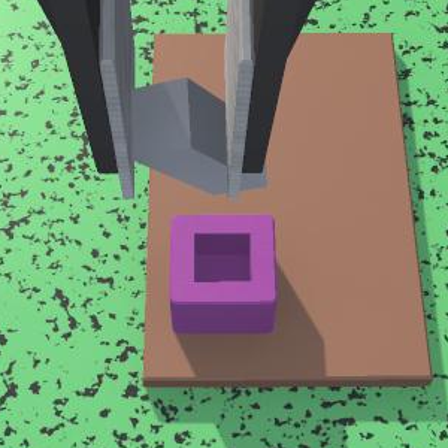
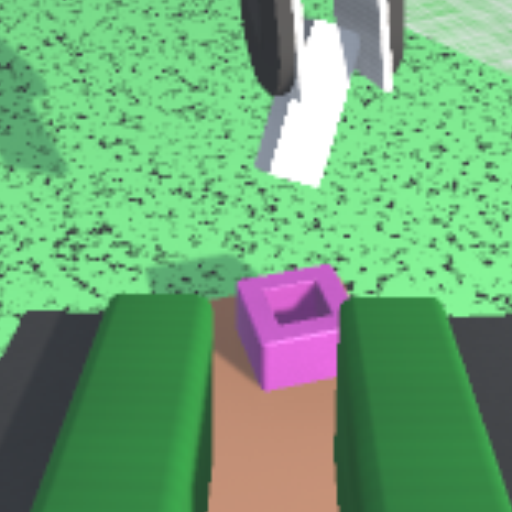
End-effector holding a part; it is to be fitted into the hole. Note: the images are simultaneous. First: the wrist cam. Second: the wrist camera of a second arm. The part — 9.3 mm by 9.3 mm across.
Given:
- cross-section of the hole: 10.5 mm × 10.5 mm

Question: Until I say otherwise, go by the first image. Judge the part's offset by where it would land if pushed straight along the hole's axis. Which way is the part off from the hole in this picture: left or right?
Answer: right
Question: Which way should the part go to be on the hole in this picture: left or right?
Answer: left
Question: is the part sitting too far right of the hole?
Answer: yes
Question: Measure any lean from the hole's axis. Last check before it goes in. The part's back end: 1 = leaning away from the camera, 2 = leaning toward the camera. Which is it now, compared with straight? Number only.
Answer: 2
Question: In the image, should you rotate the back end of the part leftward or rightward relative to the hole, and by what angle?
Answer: Rightward, 23.7°
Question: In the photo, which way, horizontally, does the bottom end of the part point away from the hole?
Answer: Right
